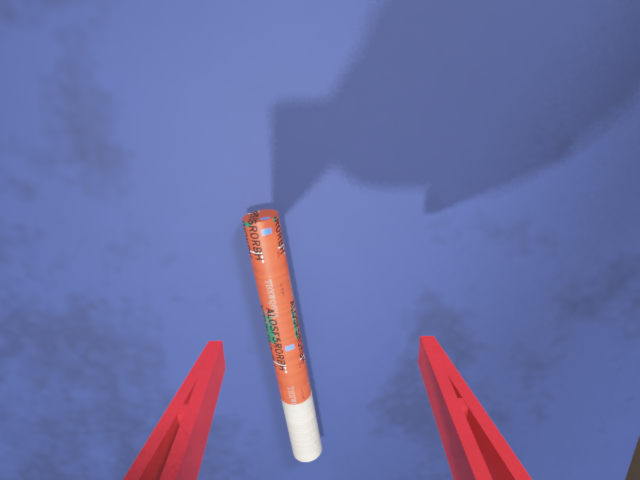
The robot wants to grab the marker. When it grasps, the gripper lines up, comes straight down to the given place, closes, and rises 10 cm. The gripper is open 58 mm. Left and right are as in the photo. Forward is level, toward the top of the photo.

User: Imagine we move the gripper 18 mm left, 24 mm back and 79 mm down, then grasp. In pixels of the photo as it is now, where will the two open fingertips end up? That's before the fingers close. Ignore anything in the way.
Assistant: [220, 294] and [342, 291]

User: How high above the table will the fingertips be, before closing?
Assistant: 7 mm

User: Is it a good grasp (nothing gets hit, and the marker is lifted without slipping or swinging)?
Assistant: Yes

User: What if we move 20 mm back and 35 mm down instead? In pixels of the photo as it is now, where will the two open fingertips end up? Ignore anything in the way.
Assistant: [244, 340] and [395, 336]

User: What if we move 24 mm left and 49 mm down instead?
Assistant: [185, 278] and [332, 275]

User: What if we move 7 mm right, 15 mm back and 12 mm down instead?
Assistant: [255, 369] and [429, 365]

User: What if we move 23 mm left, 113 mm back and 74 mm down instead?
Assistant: [222, 442] and [329, 439]

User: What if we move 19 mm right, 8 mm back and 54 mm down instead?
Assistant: [295, 289] and [435, 286]

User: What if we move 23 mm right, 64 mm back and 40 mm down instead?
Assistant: [306, 418] and [441, 415]

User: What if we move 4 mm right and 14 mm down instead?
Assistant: [245, 327] and [423, 322]
